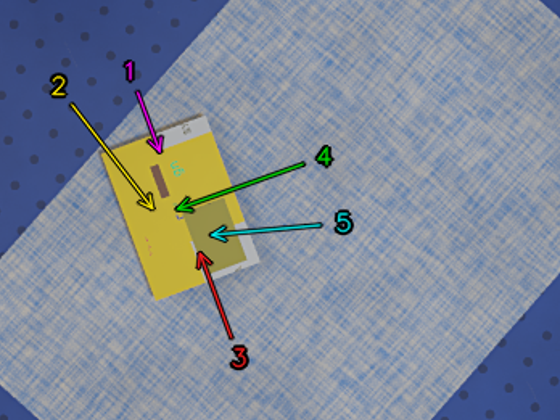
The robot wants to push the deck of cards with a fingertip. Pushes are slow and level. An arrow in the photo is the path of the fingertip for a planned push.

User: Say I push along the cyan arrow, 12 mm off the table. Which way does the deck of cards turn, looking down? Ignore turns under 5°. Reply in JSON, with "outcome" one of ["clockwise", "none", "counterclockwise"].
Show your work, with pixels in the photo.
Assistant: The push goes from (320, 225) to (212, 234).
In the photo, it goes mostly left.
The center of mass is at (181, 207).
The push's line passes below the center of mass.
Pushing left, below the center of mass, turns it clockwise.
Answer: {"outcome": "clockwise"}
